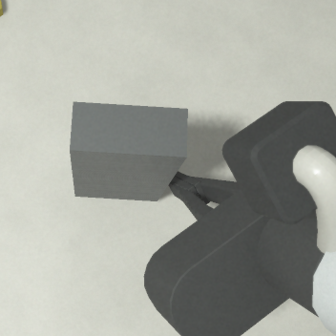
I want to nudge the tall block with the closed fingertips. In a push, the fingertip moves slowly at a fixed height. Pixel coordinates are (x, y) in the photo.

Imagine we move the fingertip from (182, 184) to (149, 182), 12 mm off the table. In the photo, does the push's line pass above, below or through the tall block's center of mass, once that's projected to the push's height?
Through it

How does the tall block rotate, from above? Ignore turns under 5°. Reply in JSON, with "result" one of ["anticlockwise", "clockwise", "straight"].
{"result": "straight"}
